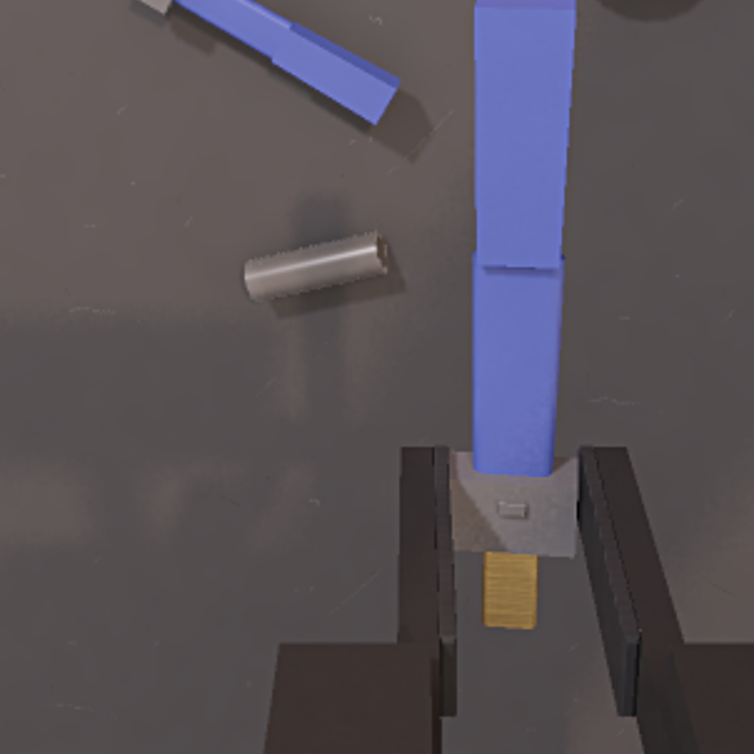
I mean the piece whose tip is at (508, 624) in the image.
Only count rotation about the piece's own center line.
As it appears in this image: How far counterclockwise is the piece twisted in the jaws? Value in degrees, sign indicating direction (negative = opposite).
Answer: -6

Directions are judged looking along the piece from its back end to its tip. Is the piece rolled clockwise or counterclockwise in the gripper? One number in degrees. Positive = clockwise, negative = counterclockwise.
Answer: +6

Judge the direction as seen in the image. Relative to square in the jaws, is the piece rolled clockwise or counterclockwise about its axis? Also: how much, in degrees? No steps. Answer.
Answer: clockwise, 6°

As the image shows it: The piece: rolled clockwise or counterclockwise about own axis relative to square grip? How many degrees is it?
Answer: clockwise, 6°

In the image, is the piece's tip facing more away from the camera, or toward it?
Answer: away
